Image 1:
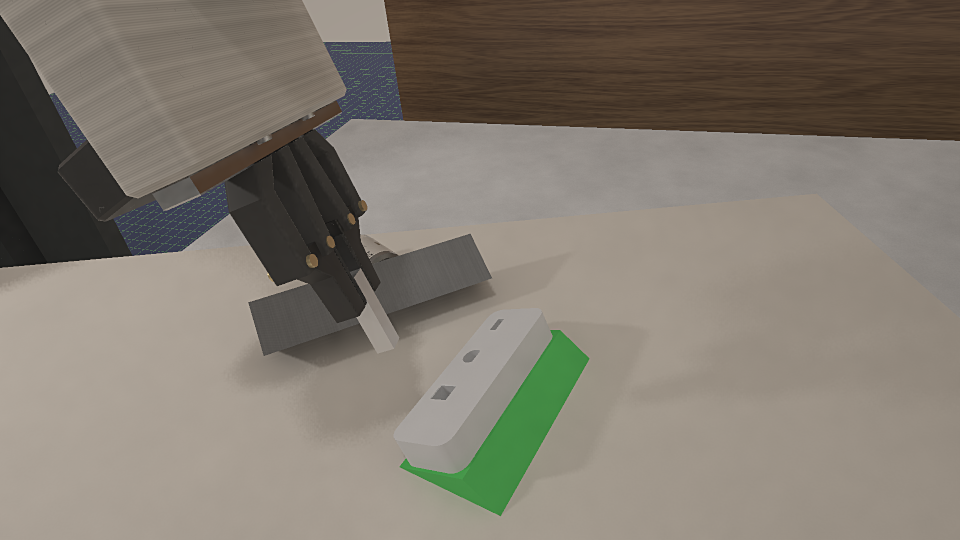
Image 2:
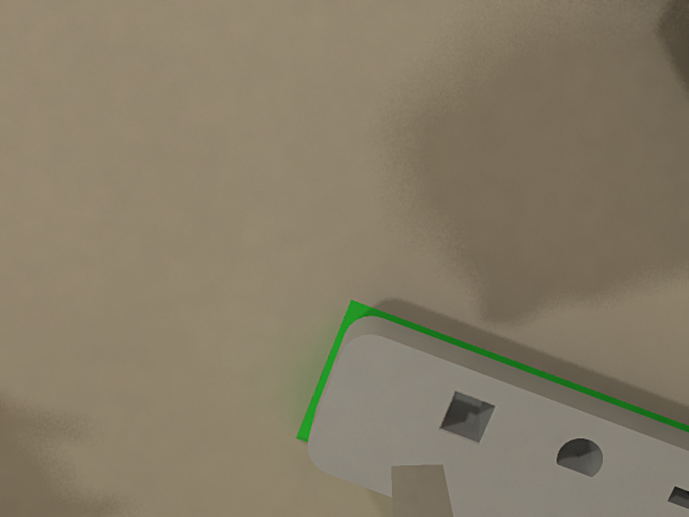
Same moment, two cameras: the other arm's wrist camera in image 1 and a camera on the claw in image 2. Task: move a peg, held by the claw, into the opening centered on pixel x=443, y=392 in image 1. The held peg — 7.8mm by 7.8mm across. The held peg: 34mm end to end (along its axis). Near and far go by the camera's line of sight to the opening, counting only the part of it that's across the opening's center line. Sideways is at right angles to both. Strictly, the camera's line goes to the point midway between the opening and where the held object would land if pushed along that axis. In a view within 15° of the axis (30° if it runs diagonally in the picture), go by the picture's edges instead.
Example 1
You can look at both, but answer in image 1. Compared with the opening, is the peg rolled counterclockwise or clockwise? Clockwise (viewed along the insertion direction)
counterclockwise

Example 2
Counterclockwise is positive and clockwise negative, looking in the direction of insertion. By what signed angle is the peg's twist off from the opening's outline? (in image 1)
+24°

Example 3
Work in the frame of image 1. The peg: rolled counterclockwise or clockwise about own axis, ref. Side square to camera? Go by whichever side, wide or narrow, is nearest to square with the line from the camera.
clockwise

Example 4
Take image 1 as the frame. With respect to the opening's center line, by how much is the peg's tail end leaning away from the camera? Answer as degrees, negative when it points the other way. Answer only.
0

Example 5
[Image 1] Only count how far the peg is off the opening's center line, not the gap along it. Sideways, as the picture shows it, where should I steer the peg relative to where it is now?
Further right

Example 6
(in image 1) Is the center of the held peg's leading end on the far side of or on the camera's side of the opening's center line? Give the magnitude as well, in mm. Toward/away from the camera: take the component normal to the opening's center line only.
8.3 mm to the camera's side

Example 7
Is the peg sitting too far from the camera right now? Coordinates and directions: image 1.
No
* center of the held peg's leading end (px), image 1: (388, 345)
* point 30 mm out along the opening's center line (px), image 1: (414, 338)
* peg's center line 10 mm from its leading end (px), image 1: (377, 325)
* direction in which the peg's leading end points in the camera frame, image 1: [0.39, 0.84, 0.37]
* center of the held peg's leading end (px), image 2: (417, 488)
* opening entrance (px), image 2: (467, 417)
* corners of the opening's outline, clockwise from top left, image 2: (456, 391), (495, 406), (479, 443), (440, 429)
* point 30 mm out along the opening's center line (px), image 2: (493, 493)
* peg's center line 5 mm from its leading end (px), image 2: (419, 507)
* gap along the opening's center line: 36.9 mm
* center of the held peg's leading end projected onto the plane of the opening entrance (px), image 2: (407, 397)
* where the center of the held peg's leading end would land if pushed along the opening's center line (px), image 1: (427, 413)

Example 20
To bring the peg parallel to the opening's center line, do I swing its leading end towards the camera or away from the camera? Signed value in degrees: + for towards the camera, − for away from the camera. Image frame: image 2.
0

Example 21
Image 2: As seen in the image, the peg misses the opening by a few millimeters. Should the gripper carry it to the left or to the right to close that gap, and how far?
To the right, 11.4 mm

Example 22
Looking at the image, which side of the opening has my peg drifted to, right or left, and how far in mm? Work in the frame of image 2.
Left, 11.4 mm
